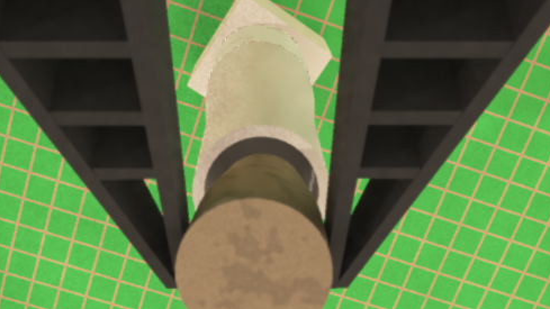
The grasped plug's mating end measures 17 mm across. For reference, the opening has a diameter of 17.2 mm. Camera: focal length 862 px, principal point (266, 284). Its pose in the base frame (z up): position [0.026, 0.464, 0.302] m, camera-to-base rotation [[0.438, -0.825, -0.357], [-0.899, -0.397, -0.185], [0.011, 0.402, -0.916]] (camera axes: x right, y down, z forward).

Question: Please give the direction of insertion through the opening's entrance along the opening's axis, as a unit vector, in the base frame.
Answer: [0.00, 0.00, -1.00]
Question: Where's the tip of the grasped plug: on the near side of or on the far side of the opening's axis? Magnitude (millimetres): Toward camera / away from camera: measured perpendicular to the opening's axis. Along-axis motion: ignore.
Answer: 0.0 mm
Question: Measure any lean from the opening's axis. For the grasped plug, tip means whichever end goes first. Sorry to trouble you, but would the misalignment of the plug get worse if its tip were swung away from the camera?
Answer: Yes
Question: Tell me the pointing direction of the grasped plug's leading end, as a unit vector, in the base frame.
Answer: [-0.01, -0.05, -1.00]
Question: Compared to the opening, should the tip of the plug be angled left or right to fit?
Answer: Left.
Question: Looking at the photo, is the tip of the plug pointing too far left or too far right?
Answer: It's pointing too far right.
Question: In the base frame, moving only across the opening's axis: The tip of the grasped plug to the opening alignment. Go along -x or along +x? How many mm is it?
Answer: 0.0 mm
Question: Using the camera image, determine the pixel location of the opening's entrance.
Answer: (261, 193)
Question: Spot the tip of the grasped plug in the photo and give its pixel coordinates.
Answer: (262, 196)
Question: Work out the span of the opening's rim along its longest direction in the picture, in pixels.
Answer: 115
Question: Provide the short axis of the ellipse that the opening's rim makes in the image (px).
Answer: 109
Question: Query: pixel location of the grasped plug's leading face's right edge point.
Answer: (305, 195)
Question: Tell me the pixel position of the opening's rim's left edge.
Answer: (204, 194)
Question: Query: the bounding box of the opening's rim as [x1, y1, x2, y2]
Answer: [204, 136, 318, 246]
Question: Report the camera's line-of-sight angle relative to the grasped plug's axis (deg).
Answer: 16
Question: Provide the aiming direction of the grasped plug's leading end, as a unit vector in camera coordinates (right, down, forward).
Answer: [0.03, -0.37, 0.93]
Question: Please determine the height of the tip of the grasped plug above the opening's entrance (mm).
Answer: 1.4
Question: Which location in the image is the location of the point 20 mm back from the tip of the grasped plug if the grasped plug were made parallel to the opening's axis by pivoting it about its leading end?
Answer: (263, 244)
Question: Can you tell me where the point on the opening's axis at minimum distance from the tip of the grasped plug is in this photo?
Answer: (261, 195)
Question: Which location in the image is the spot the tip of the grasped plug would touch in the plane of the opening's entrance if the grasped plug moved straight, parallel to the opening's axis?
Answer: (262, 193)
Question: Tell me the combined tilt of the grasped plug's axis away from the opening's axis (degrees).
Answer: 3
